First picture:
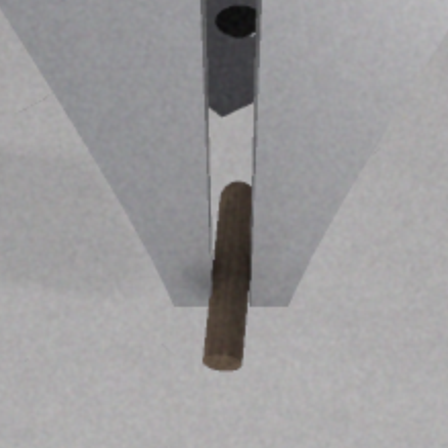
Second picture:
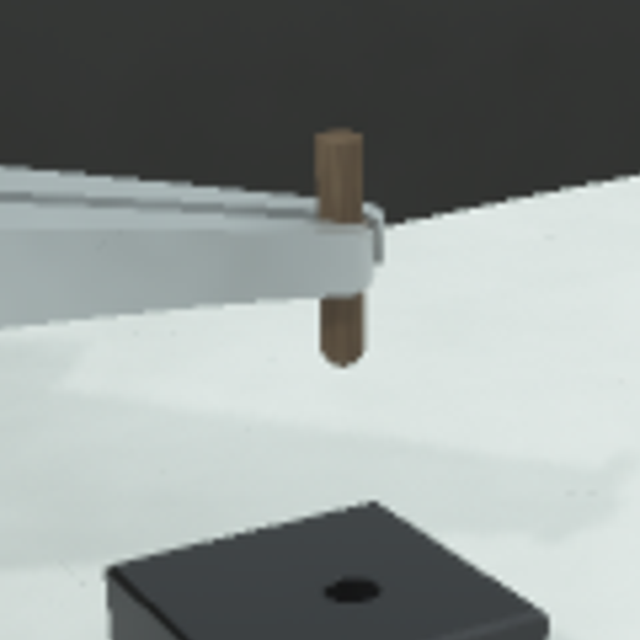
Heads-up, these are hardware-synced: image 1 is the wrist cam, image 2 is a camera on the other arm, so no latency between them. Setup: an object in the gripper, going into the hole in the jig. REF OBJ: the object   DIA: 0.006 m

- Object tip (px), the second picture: [343, 364]
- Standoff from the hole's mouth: 33 mm
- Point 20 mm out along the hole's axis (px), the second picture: [348, 458]
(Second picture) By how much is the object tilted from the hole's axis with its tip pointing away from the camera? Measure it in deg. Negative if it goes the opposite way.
5.1
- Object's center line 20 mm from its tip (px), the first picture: [229, 295]
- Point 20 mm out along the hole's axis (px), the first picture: [239, 117]
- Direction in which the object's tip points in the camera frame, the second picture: [0.03, 0.83, 0.56]
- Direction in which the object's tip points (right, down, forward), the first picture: [0.09, -0.92, 0.38]
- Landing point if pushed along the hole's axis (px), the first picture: [239, 20]
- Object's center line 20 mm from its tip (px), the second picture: [340, 222]
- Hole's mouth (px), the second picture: [351, 590]
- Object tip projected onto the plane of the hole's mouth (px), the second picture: [348, 589]
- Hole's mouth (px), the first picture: [239, 22]
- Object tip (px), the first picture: [240, 184]
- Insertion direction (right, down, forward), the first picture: [0.00, -0.92, 0.40]
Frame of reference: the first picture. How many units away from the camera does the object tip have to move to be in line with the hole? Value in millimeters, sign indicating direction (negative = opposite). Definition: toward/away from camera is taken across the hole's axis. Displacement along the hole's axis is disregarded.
0
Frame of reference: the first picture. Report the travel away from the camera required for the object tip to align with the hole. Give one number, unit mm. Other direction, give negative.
0
